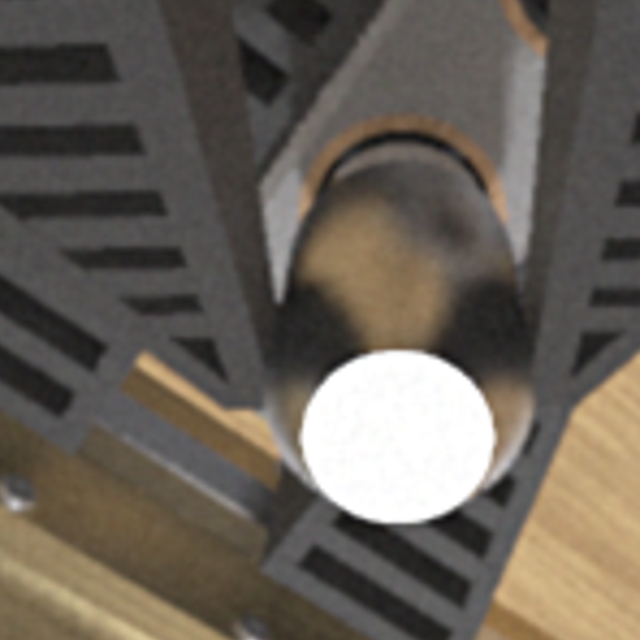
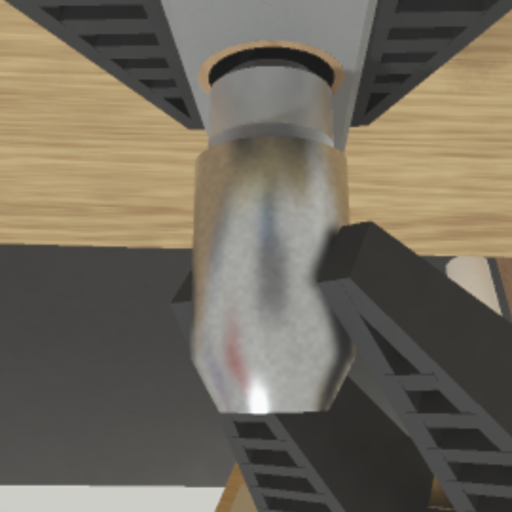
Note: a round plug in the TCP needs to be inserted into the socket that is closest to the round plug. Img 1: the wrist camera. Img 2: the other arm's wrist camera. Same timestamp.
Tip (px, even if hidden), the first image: (402, 225)
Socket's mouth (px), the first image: (402, 221)
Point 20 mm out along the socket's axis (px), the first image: (400, 294)
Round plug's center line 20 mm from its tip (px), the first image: (400, 298)
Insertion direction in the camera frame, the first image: [0.02, -0.60, 0.80]
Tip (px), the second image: (270, 80)
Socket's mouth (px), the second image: (271, 80)
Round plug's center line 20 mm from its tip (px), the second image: (271, 205)
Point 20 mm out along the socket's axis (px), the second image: (273, 204)
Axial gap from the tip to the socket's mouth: 0 mm
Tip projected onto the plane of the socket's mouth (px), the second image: (270, 79)
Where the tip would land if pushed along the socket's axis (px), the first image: (402, 224)

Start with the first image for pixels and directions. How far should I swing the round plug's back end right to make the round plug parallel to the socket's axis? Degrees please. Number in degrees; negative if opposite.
0.0

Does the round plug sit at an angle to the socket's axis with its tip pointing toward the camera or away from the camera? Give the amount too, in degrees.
0.0 deg

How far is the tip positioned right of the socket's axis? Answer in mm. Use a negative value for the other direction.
0

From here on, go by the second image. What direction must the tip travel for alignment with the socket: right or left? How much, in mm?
0 mm
